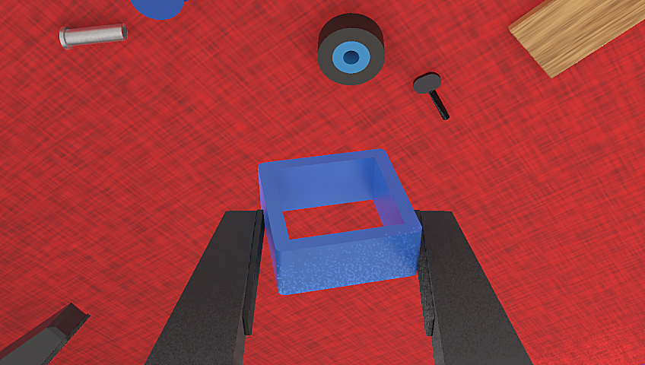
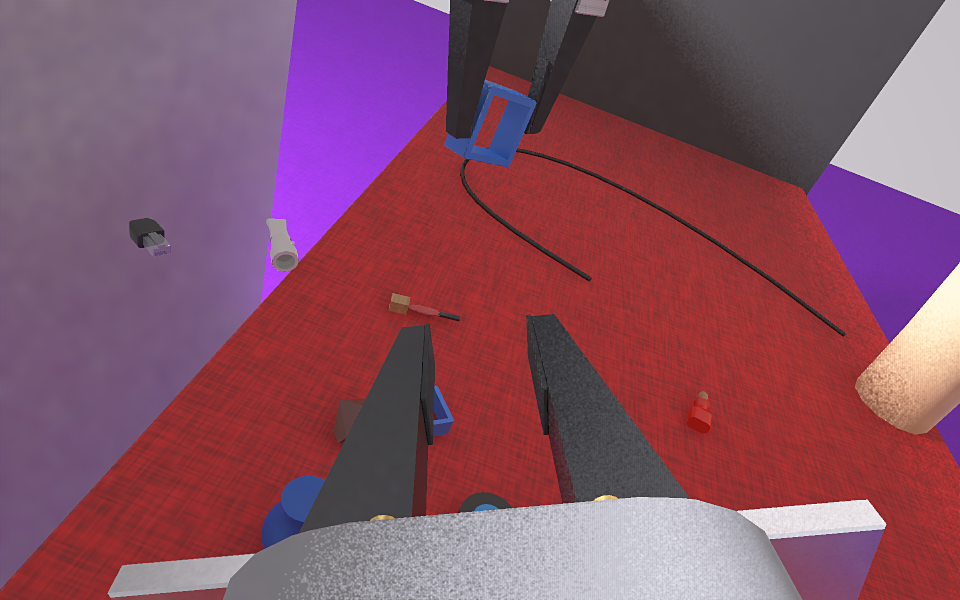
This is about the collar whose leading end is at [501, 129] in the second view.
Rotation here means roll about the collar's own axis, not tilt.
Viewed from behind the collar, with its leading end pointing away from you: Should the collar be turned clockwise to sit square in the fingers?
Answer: Yes
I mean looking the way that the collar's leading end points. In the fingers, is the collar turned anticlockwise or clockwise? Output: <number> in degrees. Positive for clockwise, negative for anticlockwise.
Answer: -13
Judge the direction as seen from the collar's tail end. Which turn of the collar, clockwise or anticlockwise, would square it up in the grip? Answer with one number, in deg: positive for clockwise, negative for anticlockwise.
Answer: 13
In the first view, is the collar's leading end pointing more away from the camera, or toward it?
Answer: Away
